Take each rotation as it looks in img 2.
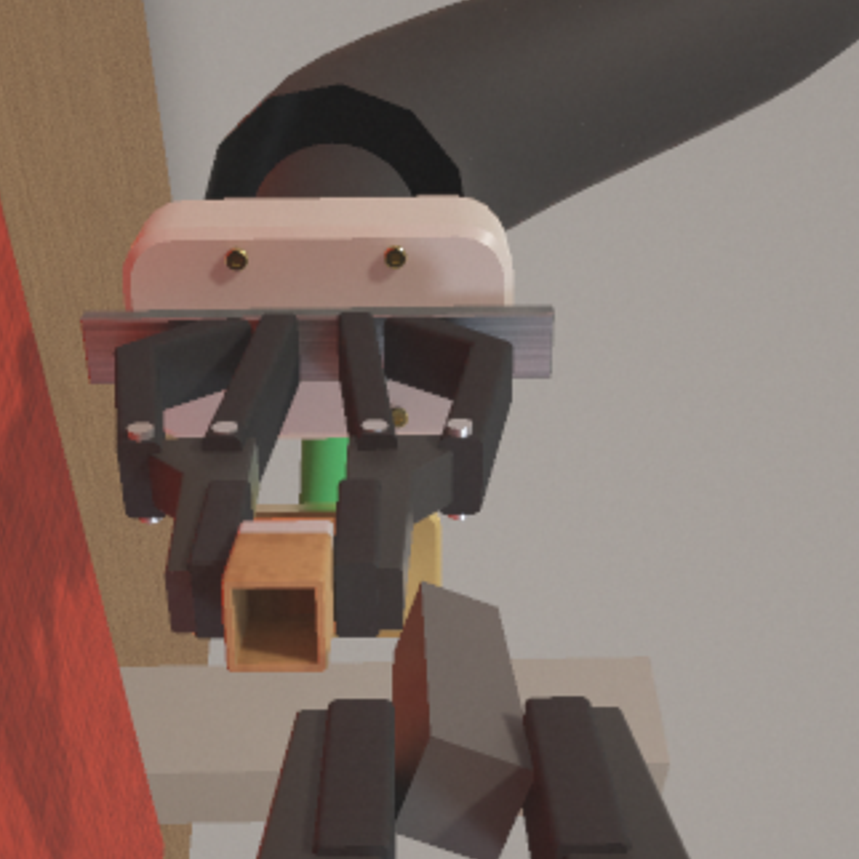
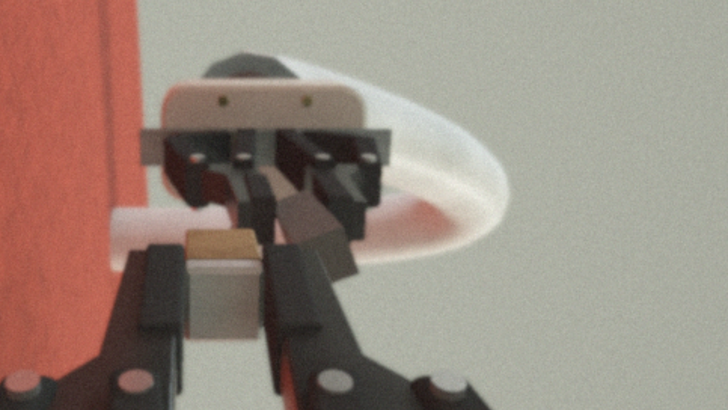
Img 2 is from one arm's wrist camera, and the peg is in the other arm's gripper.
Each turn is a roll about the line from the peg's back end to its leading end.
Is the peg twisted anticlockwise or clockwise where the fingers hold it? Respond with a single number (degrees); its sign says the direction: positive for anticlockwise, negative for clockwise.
21

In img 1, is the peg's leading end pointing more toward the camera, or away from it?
Away
